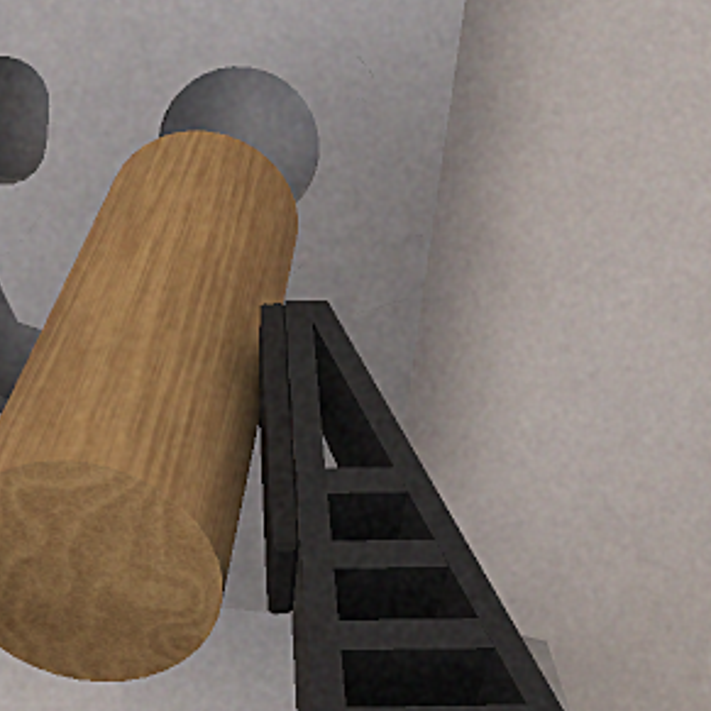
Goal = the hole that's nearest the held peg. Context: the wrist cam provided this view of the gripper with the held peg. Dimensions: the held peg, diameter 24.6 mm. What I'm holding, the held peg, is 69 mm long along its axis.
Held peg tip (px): [202, 220]
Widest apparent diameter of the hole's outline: 161 px
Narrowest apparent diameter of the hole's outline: 159 px
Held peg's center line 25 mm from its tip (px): [169, 318]
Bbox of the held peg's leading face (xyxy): [108, 130, 298, 303]
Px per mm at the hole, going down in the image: 6.4
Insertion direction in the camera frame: [0.07, -0.24, 0.97]
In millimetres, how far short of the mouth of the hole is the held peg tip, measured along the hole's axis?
Unclear from nearly end-on: about 31 to 54 mm. A look from the side would help.
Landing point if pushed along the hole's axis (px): [222, 171]
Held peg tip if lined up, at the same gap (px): [221, 192]
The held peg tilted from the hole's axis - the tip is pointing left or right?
Right
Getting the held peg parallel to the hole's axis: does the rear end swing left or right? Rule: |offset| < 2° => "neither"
Right
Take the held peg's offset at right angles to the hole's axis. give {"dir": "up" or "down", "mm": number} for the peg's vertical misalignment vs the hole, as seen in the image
{"dir": "down", "mm": 3.6}
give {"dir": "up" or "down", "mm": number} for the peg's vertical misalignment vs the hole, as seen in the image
{"dir": "down", "mm": 3.6}
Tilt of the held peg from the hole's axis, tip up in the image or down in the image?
Up
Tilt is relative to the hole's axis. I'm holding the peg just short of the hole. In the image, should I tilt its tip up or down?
Down
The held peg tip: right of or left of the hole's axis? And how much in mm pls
2.5 mm left
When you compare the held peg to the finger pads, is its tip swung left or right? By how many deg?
9° right
